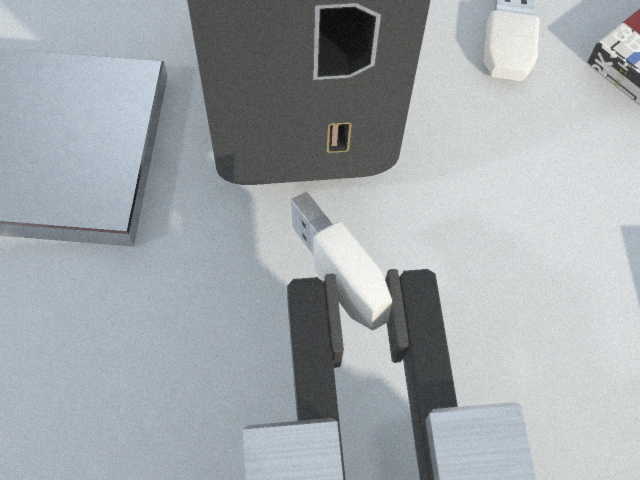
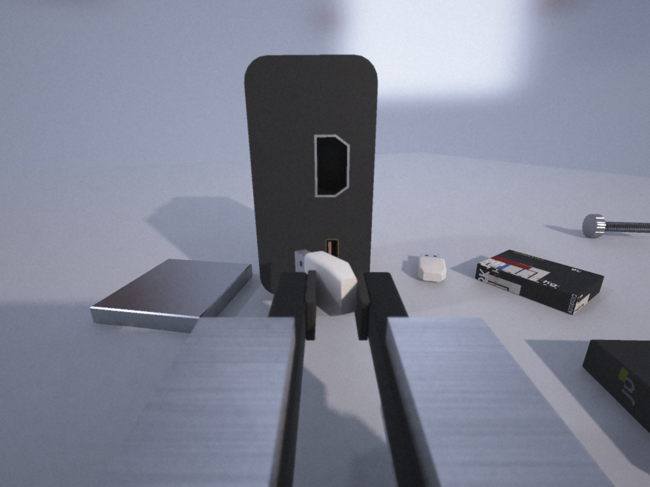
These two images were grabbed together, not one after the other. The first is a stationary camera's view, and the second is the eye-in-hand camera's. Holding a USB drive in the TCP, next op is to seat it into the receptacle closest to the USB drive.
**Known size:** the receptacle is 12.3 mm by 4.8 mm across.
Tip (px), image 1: x=299, y=209
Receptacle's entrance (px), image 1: x=338, y=137
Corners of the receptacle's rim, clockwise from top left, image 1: x=330, y=124, x=349, y=123, x=346, y=150, x=328, y=151
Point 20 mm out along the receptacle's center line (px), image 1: x=347, y=207
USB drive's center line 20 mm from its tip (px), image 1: x=346, y=270
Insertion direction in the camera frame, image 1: [-0.09, -0.89, 0.44]
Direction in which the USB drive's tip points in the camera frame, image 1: [-0.54, -0.70, 0.47]
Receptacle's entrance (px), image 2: x=332, y=253
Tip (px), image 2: x=300, y=266
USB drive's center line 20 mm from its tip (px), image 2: x=326, y=281
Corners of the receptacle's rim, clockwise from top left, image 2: x=326, y=240, x=337, y=239, x=337, y=266, x=326, y=266
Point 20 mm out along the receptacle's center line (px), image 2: x=333, y=273
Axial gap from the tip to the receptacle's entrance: 0.022 m
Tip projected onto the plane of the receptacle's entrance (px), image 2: x=304, y=245
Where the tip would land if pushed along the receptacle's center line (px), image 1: x=292, y=132

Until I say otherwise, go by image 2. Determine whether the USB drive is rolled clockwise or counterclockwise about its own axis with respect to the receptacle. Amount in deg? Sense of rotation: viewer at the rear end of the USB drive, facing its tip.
0°

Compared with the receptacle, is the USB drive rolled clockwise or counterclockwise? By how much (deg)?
0°

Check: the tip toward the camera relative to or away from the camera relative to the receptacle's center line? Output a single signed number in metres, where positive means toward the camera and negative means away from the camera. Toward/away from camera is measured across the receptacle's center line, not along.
0.003

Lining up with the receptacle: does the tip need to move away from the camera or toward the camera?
Away

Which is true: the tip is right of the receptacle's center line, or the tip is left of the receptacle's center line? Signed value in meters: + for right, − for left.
-0.012

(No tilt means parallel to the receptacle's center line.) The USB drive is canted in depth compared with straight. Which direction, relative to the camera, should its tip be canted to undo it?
Toward the camera

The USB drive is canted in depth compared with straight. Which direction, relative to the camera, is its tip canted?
Away from the camera

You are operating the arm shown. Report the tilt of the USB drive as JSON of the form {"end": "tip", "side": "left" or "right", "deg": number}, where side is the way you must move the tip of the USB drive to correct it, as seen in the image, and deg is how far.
{"end": "tip", "side": "right", "deg": 27}

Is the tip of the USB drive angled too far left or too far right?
Too far left
